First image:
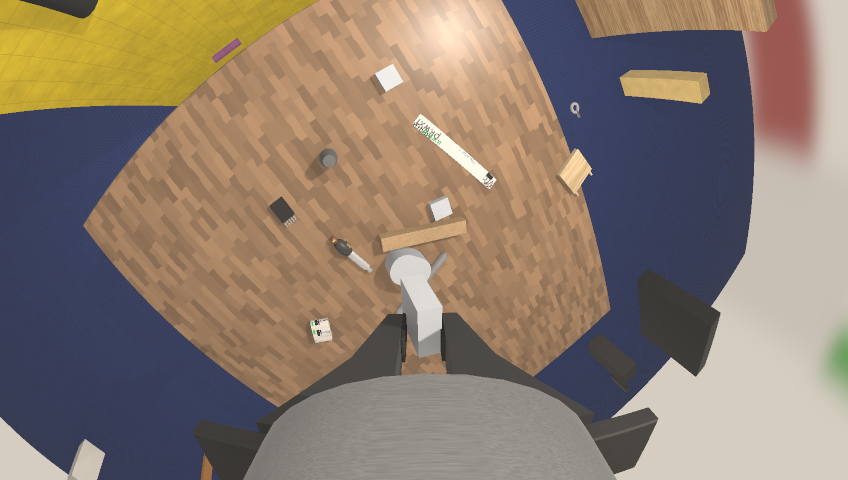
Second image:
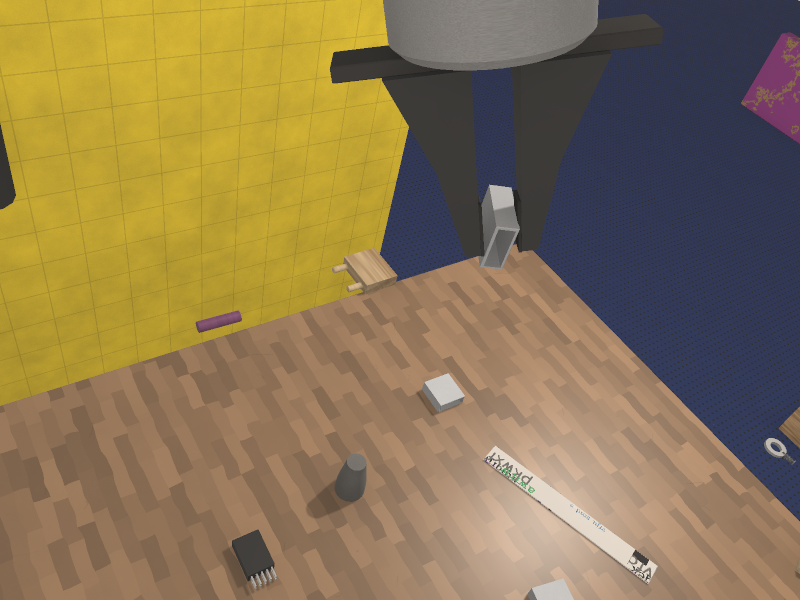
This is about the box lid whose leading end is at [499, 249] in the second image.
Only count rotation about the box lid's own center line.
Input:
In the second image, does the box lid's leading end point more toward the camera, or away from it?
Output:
toward

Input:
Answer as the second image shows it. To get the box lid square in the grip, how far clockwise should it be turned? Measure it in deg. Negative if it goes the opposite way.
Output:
-17

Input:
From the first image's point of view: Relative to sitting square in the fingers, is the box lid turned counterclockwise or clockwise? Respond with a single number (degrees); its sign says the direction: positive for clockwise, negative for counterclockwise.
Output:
-17

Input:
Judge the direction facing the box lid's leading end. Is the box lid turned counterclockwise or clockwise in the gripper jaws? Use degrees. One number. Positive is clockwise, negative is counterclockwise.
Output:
17

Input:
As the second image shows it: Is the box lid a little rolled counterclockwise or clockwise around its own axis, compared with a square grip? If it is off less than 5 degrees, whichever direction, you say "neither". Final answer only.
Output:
clockwise
